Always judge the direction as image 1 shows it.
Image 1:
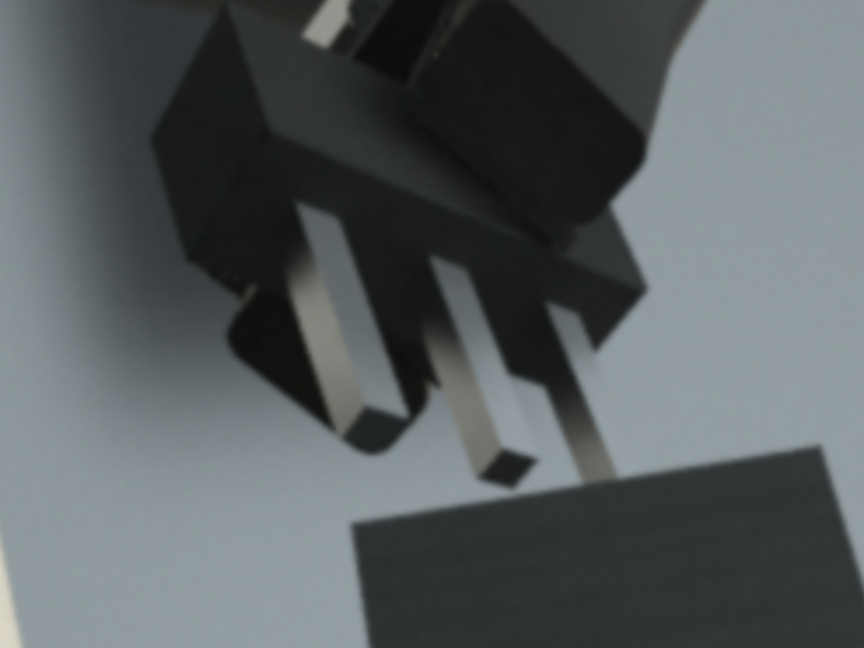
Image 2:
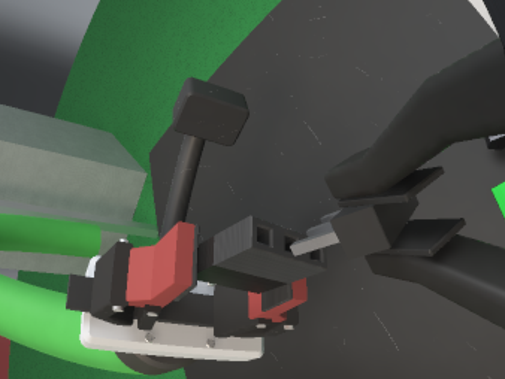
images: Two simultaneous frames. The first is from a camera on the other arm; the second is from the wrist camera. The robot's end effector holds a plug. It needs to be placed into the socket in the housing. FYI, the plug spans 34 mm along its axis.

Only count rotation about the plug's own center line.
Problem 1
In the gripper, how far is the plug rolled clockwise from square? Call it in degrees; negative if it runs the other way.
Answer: -4.8
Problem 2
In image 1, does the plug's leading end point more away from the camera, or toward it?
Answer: toward
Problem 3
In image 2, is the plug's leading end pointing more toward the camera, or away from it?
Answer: away
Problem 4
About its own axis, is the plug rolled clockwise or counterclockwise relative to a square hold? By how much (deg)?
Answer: 4.8° counterclockwise
